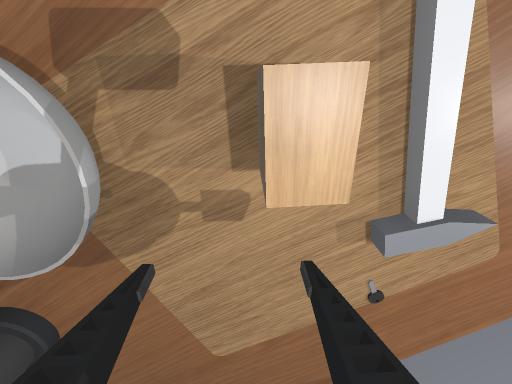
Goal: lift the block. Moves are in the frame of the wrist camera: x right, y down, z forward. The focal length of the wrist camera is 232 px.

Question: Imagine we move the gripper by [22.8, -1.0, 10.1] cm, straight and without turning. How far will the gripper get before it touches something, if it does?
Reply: About 20.6 cm

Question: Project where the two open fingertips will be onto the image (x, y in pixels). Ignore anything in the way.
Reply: [431, 224] and [509, 223]

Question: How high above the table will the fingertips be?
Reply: 1.2 cm
